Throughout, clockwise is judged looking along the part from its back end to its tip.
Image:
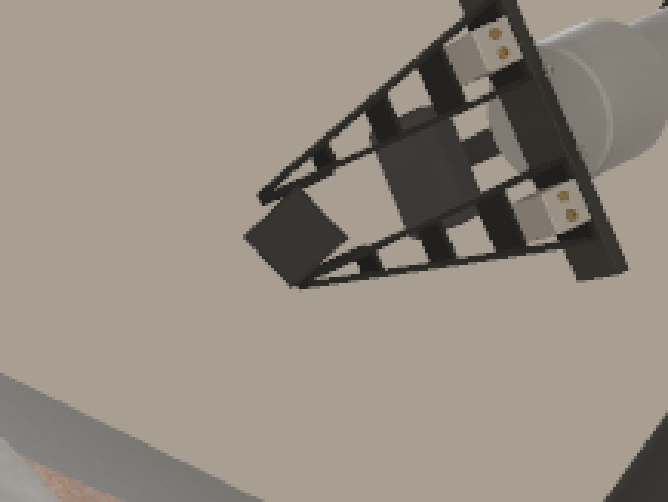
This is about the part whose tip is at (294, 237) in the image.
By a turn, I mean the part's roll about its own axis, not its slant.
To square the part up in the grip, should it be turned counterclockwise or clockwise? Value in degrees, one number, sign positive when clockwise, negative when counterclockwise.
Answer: -19
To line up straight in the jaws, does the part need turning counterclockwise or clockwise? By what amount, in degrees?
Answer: counterclockwise, 19°
